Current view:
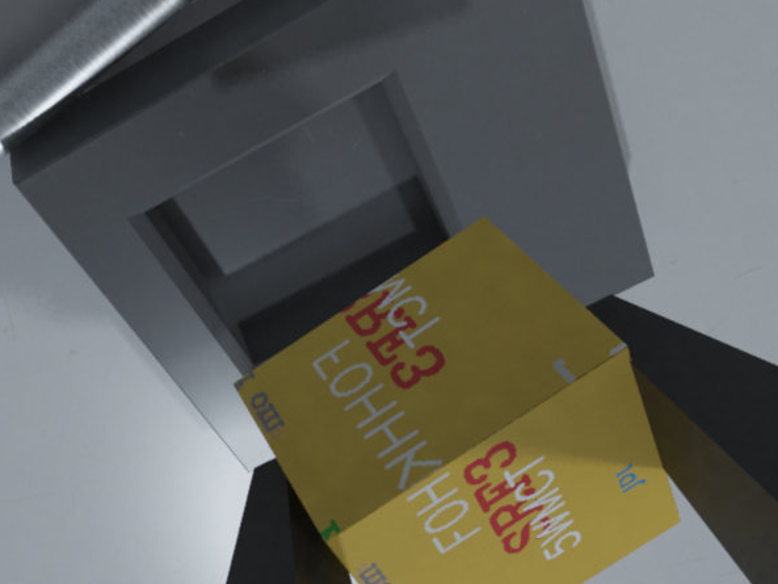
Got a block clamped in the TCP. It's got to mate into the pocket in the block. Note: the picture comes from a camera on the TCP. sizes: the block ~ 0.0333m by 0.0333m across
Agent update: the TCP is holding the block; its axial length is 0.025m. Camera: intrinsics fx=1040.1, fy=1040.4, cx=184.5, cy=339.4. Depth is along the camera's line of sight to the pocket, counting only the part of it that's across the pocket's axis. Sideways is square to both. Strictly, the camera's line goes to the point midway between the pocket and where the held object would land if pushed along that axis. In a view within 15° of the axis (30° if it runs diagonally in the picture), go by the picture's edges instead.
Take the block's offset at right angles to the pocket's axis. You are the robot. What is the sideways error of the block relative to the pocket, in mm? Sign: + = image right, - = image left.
+3.0 mm

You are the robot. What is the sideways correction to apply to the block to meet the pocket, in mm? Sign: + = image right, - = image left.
-3.0 mm

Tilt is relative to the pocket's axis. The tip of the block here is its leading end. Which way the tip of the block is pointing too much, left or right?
It points too much to the left.

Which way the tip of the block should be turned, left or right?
It should be turned to the right.
